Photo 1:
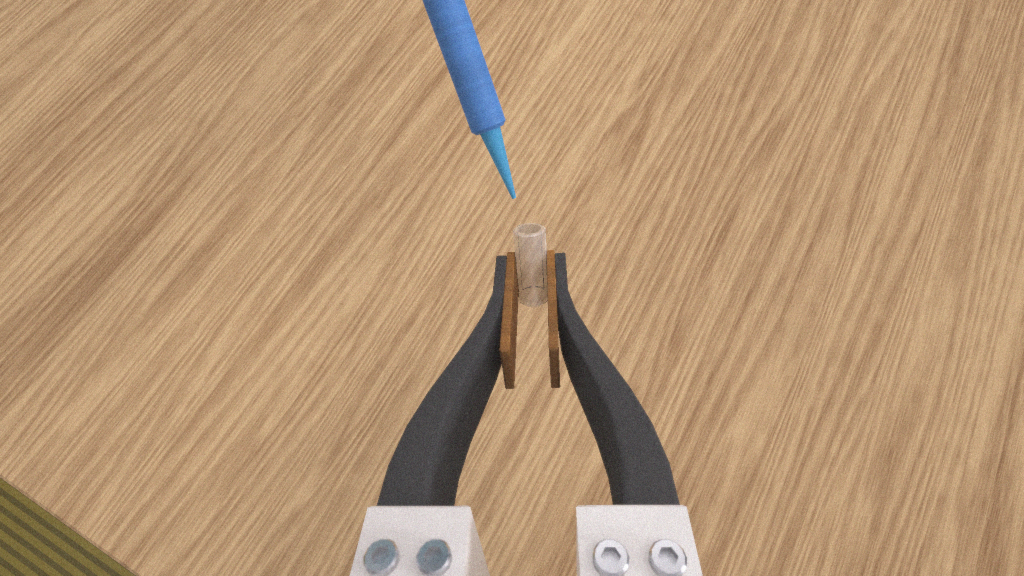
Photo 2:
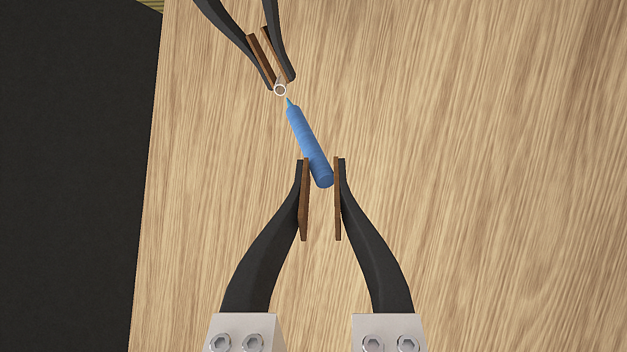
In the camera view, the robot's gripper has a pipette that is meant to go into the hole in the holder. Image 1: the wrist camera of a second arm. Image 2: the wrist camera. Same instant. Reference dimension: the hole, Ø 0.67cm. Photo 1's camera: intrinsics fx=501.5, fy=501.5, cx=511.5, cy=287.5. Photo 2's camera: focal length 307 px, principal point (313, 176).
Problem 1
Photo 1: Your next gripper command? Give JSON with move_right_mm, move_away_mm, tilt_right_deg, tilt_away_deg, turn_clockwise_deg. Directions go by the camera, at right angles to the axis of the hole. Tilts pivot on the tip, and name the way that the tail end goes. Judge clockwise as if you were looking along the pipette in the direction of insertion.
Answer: {"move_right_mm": 3.6, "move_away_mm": -4.6, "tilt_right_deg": 15, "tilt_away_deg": -9, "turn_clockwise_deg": 0}
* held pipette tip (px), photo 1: (514, 198)
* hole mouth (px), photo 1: (529, 228)
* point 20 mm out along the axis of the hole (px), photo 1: (524, 158)
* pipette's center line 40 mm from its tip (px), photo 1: (461, 50)
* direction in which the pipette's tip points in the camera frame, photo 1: [0.34, 0.88, 0.34]
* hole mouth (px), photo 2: (280, 90)
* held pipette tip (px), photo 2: (286, 98)
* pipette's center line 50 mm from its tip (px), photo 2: (305, 136)
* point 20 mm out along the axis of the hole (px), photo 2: (276, 103)
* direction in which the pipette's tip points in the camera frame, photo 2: [-0.27, -0.61, 0.75]
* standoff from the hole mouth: 7.7 mm
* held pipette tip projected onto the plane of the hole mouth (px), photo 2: (287, 93)
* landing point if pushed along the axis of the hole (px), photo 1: (516, 223)
